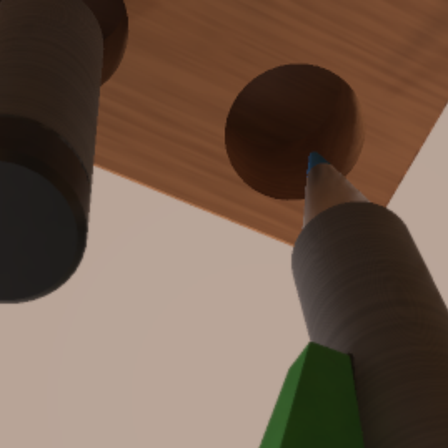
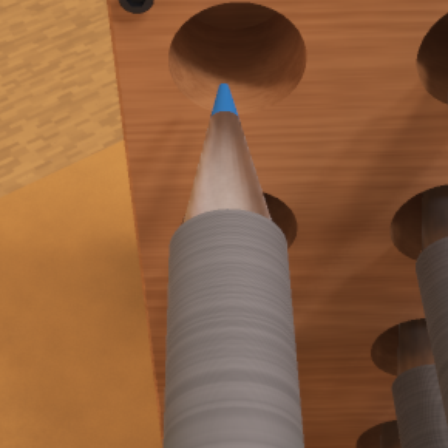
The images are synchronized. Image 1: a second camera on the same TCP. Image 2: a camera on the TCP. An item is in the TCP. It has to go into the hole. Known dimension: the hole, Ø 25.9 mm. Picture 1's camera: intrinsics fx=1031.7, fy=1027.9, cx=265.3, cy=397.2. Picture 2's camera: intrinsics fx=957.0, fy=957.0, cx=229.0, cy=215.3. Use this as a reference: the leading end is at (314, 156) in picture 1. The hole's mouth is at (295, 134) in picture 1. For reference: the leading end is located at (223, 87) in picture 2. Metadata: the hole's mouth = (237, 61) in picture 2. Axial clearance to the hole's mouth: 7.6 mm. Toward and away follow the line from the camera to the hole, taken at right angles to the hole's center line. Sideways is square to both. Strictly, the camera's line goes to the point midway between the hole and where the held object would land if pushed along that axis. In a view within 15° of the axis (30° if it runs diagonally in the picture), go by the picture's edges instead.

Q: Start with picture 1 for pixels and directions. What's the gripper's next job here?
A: It's lined up and straight, so guide it straight in.
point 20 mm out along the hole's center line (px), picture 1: (310, 177)
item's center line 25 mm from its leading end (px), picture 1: (336, 216)
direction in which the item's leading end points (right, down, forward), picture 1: [-0.10, -0.57, 0.81]
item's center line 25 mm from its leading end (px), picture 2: (226, 183)
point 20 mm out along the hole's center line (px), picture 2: (240, 132)
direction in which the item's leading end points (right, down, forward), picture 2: [-0.02, -0.72, 0.69]
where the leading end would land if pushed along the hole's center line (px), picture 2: (222, 61)
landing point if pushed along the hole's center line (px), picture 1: (308, 140)
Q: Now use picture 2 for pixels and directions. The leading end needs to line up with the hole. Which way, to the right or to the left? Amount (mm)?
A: 3 mm right
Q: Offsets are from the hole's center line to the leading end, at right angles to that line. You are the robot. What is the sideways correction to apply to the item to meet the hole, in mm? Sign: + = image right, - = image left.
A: +3 mm
